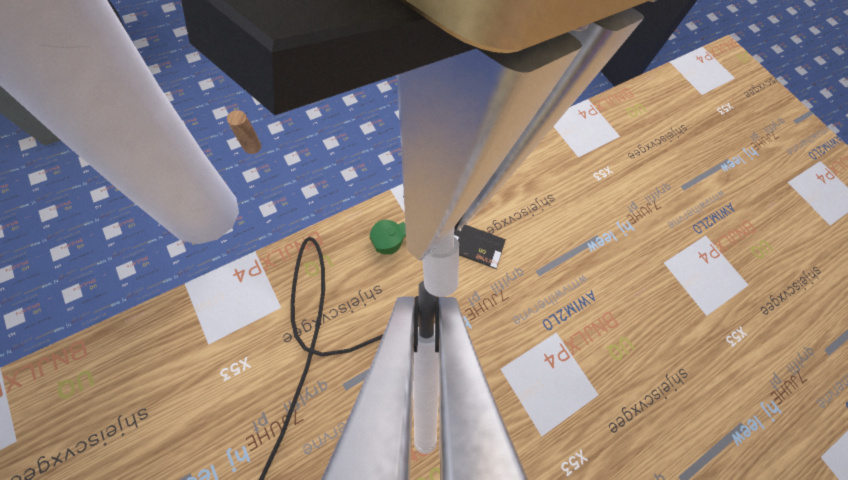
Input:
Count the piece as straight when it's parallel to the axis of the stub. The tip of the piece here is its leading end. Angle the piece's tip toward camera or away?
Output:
toward

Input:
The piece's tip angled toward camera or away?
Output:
away

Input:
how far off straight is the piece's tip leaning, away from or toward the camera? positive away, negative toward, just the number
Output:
+4°

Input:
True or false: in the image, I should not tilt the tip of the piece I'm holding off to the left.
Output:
False

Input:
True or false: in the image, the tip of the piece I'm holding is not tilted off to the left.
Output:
True

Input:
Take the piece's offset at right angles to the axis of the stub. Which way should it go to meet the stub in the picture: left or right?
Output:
Left

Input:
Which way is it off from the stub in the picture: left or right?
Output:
Right

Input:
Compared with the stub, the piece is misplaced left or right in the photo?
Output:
Right
